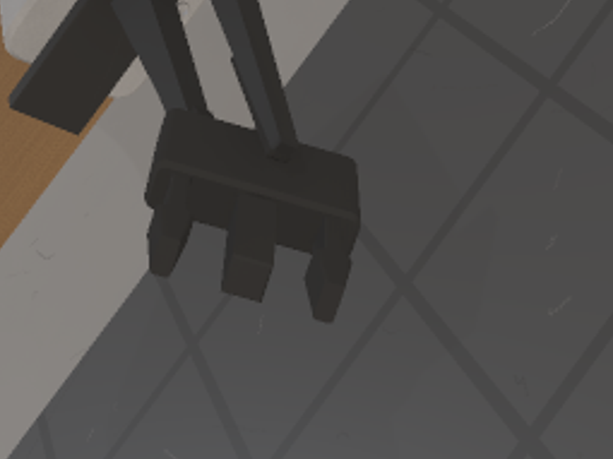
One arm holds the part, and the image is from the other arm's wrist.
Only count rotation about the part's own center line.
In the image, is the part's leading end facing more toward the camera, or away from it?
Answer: Toward
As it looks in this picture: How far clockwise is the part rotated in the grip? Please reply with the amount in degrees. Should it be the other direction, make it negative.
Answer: -19
